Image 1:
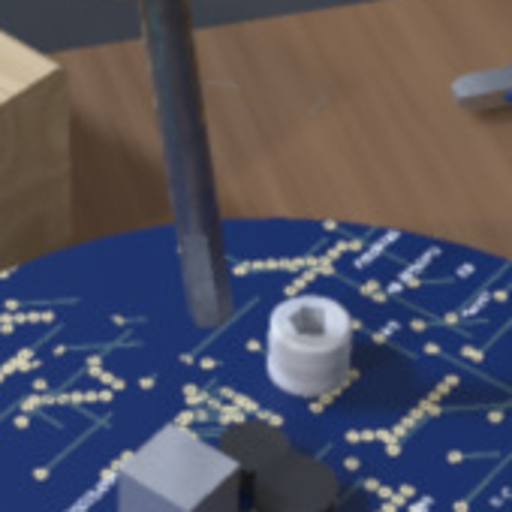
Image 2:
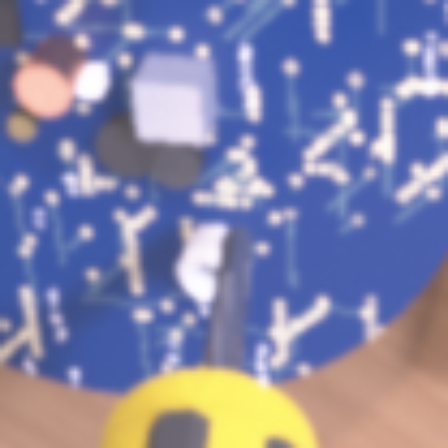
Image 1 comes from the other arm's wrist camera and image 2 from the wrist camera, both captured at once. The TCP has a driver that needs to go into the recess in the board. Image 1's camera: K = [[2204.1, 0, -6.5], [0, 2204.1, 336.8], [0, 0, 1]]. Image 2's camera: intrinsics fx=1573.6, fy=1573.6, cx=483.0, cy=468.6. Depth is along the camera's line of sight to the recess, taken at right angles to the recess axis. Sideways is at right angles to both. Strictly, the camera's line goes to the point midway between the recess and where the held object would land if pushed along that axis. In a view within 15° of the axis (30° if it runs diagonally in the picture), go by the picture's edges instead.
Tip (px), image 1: (211, 316)
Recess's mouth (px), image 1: (311, 321)
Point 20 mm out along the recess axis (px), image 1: (326, 137)
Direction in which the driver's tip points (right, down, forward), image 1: [0.18, 0.76, 0.63]
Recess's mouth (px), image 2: (207, 277)
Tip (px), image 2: (237, 239)
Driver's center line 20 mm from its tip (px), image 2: (224, 342)
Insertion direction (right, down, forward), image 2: [0.10, -0.65, 0.75]
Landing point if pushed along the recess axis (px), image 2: (244, 222)
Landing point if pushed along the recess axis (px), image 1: (210, 345)
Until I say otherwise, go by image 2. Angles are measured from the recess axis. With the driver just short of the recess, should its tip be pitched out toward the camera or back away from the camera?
Out toward the camera
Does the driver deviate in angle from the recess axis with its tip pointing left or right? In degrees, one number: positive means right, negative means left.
-7
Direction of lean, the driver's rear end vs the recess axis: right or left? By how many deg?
7° right
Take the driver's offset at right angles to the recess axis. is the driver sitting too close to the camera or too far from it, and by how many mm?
too close to the camera, 9.1 mm
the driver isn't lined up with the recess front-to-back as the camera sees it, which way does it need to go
back, away from the camera
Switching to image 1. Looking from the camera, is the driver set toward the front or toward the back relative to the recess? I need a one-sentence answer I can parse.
It is set toward the front.
